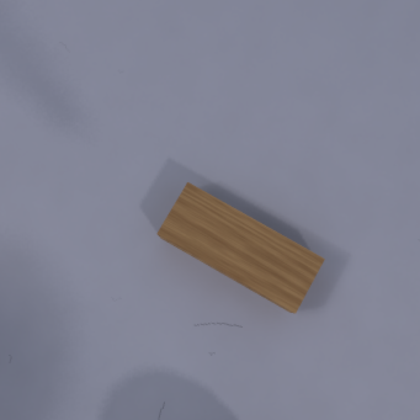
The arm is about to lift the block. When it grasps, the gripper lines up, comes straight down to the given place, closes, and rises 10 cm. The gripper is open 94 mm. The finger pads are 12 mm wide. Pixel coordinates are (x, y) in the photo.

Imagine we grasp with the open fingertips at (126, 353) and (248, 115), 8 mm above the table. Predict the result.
It's held firmly, and lifts cleanly.
